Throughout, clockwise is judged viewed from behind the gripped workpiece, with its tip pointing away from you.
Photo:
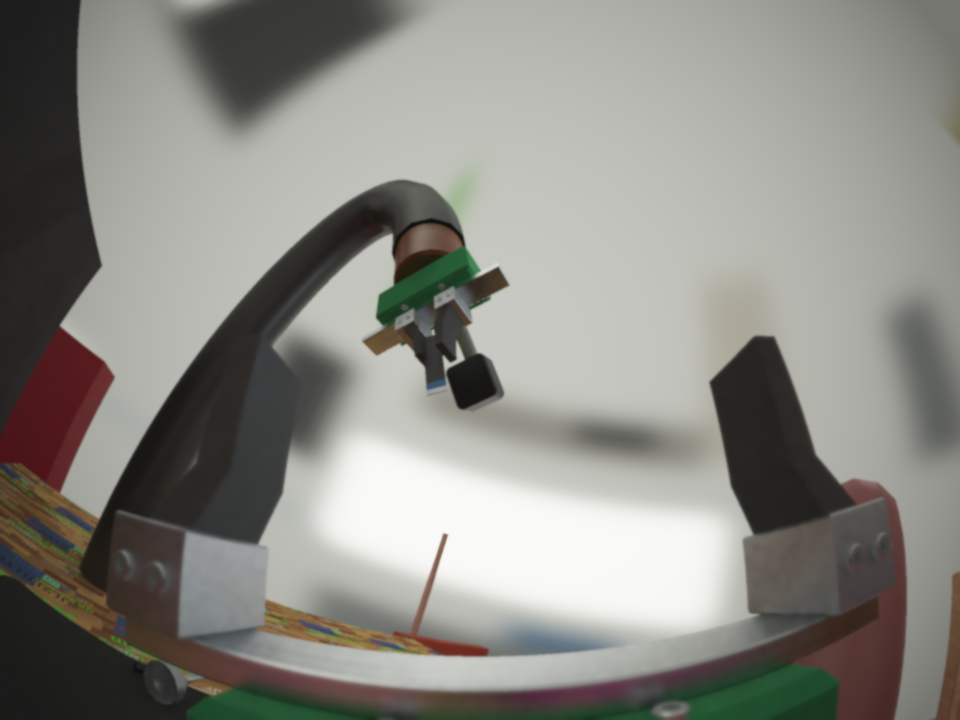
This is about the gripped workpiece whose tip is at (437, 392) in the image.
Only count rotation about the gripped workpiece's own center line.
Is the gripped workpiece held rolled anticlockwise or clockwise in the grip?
Anticlockwise
